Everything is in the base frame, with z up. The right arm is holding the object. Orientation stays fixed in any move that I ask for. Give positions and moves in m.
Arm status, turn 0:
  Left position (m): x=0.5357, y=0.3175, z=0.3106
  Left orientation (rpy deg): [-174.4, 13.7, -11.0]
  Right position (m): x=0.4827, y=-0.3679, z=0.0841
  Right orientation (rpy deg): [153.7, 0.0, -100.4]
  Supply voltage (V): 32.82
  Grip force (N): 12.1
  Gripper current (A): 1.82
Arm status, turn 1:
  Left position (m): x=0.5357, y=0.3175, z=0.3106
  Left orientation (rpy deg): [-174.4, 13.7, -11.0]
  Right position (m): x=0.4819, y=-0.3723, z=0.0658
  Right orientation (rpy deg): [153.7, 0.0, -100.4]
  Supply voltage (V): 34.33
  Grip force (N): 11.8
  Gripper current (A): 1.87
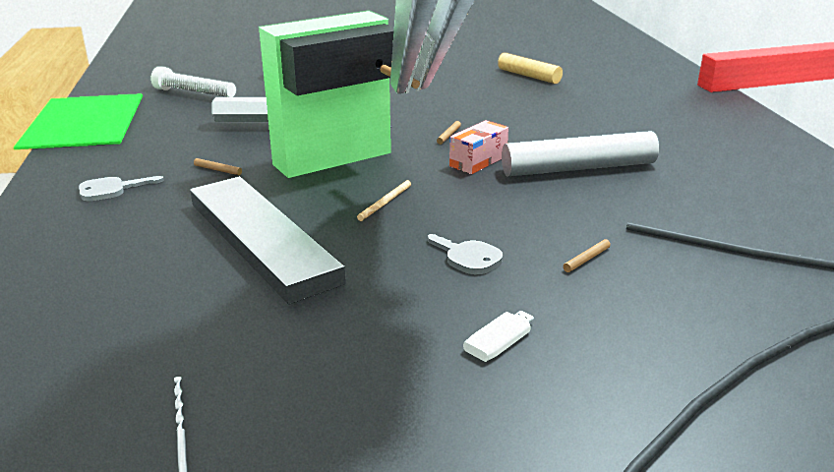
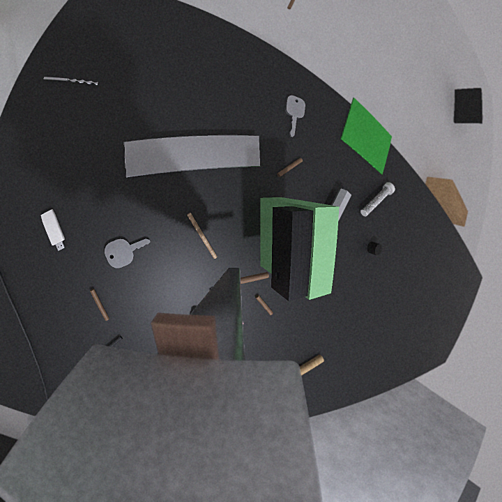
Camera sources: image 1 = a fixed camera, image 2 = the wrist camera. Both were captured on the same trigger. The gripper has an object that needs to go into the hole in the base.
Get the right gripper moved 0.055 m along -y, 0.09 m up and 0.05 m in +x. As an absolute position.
x=0.5319, y=-0.4273, z=0.1558
